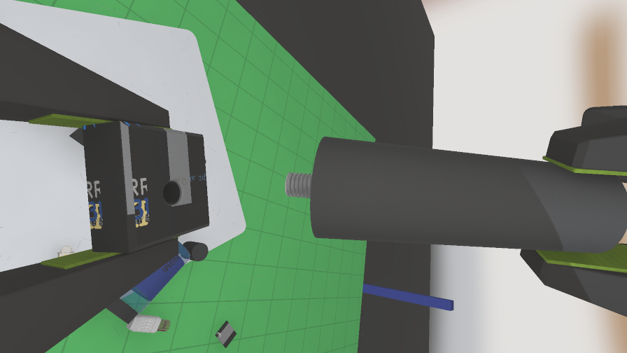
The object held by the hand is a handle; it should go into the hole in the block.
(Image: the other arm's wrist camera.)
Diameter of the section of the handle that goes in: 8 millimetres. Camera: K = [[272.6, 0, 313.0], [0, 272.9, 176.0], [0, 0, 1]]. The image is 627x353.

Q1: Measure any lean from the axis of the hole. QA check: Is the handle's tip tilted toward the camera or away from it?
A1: The tip is tilted 3° toward the camera.
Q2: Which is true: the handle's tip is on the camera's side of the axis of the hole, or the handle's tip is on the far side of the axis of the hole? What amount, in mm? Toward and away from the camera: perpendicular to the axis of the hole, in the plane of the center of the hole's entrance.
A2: Far side, 1.8 mm
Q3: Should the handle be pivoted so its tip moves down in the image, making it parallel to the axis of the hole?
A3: Yes
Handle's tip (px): [288, 184]
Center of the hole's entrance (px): [174, 192]
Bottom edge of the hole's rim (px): [174, 205]
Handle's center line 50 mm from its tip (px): [462, 198]
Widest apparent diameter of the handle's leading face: 24 px
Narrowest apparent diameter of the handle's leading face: 8 px
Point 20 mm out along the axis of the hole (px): [223, 190]
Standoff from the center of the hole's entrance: 42.3 mm
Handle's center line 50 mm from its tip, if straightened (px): [464, 176]
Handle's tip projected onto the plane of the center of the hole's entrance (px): [177, 189]
